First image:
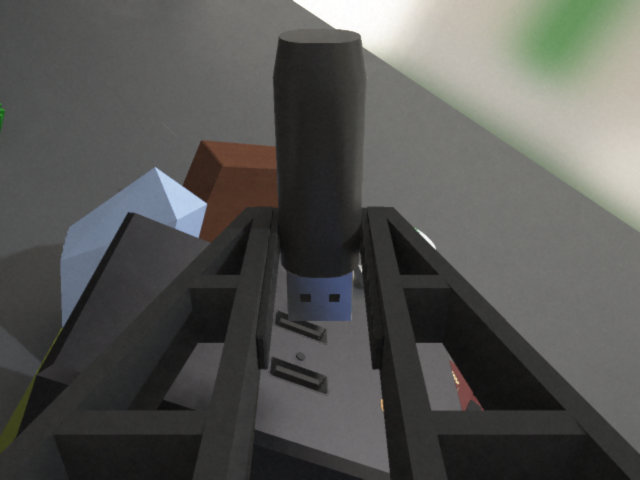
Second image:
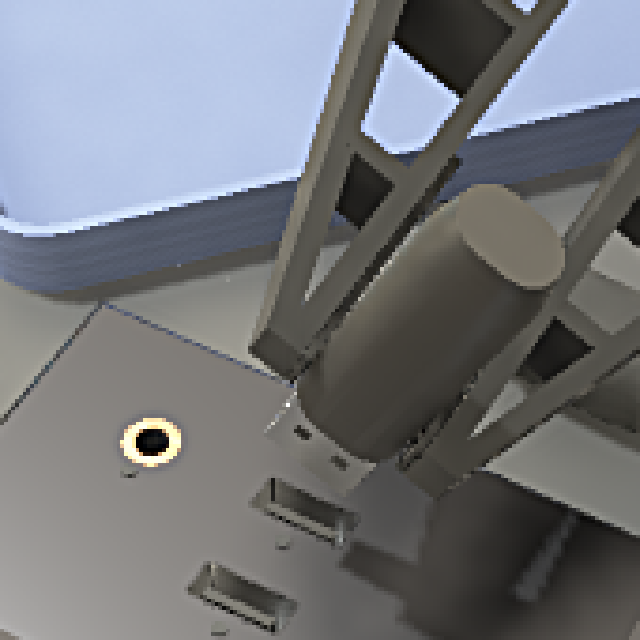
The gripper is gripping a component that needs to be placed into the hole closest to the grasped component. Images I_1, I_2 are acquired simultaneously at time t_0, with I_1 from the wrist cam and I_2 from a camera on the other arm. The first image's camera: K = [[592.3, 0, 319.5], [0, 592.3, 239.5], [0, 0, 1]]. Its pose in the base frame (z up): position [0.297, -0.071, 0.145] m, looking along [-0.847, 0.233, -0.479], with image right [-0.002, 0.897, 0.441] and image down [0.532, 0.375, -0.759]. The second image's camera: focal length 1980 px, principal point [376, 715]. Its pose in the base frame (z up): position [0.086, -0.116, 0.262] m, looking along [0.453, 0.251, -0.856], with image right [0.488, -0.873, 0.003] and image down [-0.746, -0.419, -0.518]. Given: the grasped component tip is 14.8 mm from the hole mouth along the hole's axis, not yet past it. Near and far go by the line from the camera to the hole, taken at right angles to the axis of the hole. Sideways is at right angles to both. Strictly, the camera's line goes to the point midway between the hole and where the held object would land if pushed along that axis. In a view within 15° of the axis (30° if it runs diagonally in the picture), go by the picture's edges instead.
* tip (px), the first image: [320, 314]
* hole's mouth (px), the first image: [299, 375]
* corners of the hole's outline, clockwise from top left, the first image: [271, 356], [327, 376], [327, 395], [269, 374]
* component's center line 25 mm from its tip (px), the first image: [320, 198]
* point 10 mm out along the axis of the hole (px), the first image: [321, 342]
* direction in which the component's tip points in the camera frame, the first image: [0.00, 0.85, 0.53]
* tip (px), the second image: [313, 453]
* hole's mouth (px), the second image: [304, 511]
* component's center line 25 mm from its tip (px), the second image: [398, 359]
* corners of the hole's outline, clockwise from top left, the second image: [271, 477], [359, 517], [338, 546], [250, 505]
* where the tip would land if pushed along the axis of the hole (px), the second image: [316, 529]
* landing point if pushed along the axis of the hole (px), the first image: [287, 365]
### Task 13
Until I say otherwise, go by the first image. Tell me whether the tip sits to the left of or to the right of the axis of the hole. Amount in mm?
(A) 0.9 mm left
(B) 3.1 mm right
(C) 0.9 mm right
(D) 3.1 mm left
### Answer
D
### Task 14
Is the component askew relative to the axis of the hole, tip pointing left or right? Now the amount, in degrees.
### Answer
24° right
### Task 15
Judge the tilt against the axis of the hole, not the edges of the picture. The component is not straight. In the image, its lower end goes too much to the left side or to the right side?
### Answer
right
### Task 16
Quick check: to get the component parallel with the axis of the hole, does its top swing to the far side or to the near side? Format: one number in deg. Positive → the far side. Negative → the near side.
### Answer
+10
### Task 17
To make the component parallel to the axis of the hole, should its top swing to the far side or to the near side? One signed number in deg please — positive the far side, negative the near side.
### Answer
+10
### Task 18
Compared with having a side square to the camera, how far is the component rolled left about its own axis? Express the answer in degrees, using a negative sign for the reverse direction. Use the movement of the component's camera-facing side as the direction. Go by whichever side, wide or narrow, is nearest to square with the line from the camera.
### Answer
0
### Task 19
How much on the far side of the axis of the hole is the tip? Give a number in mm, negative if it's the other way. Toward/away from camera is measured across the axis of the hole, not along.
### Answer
+0.7
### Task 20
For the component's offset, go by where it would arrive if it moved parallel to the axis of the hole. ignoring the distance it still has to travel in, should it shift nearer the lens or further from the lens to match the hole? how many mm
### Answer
nearer the lens, 0.7 mm
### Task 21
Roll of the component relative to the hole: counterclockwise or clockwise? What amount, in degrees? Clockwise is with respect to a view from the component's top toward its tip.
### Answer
0°
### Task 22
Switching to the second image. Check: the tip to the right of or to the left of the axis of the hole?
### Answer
right
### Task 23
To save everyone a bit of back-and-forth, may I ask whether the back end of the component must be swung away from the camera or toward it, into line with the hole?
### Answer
Away
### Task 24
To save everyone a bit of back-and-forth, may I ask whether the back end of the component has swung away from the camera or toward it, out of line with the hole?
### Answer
Toward
